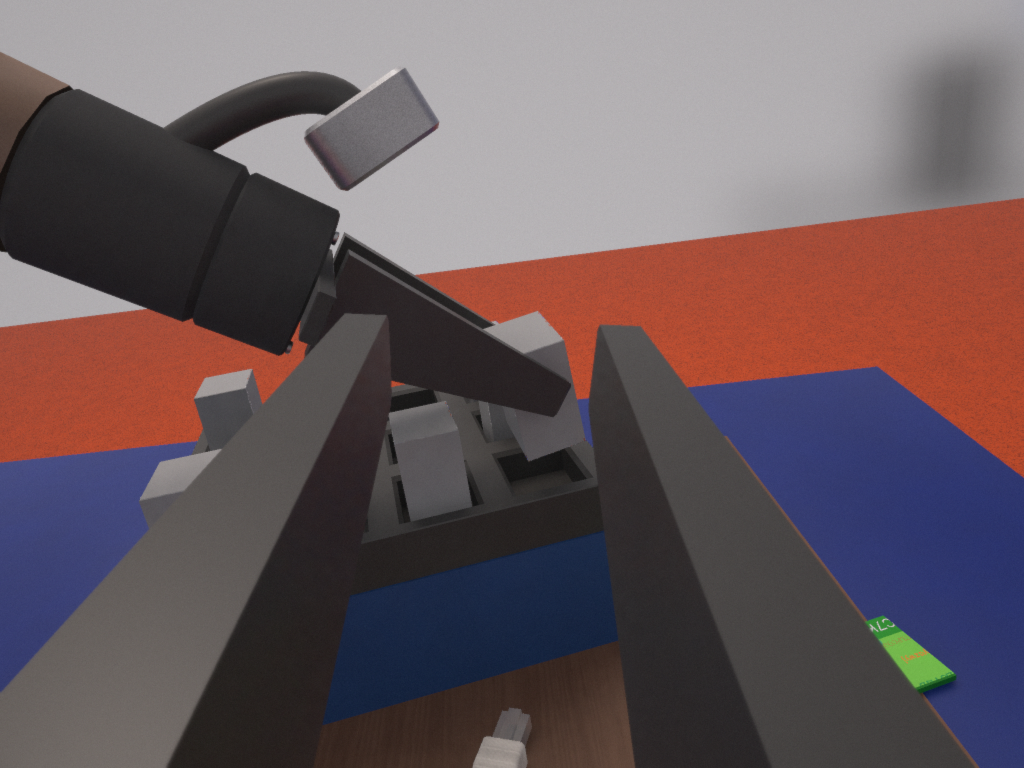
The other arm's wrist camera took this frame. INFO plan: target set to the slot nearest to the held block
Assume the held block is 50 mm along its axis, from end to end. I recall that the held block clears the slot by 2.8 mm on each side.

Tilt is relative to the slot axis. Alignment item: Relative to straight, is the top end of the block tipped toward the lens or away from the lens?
The top end is tipped 9° toward the lens.

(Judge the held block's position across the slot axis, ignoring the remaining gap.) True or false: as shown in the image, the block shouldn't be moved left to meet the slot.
False

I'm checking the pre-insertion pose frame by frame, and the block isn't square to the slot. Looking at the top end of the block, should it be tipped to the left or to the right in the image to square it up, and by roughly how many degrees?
To the right, about 6°
